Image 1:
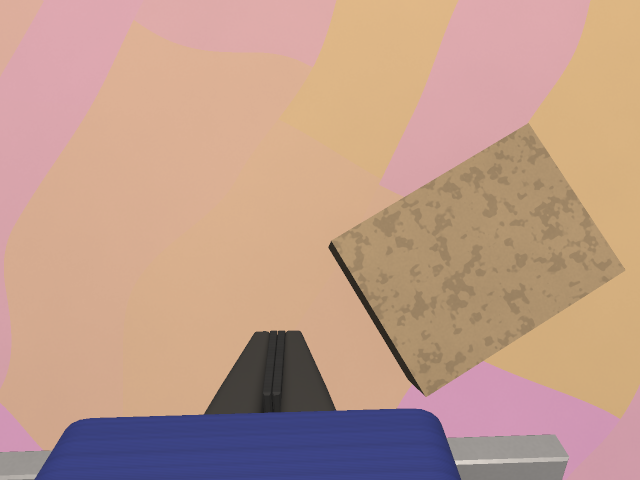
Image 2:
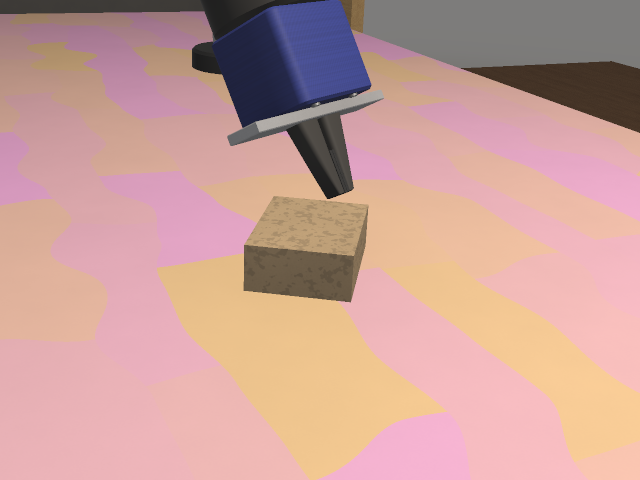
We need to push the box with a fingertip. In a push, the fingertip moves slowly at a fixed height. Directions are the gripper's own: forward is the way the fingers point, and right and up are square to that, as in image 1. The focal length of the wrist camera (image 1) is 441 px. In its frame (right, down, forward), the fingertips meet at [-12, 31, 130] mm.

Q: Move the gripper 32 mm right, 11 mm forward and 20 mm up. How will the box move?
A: It slides, and turns clockwise by about 10° (seen from above).
